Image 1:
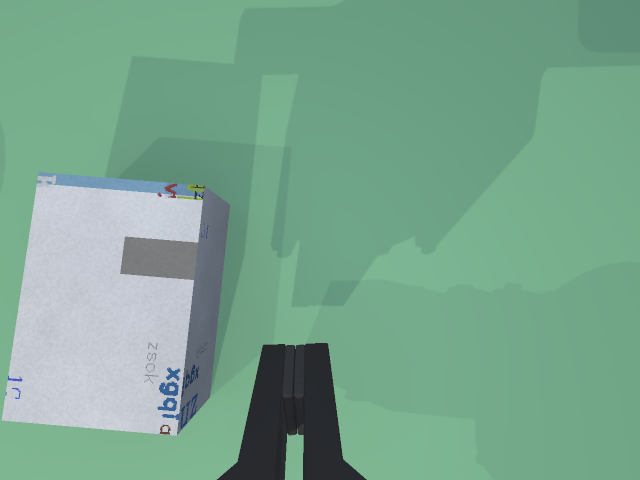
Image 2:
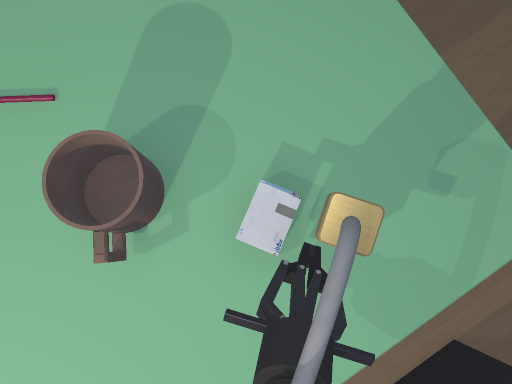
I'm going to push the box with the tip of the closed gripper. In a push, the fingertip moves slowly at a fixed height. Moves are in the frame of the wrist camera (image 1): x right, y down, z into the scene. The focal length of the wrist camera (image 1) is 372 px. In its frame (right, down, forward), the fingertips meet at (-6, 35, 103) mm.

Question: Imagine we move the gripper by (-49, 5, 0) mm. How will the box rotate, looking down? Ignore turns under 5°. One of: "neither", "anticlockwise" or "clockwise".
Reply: clockwise

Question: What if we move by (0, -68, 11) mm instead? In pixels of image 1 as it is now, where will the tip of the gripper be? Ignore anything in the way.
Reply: (299, 130)

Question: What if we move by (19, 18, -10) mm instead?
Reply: (370, 448)

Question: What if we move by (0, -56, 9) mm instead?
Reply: (299, 167)

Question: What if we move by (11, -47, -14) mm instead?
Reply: (338, 188)
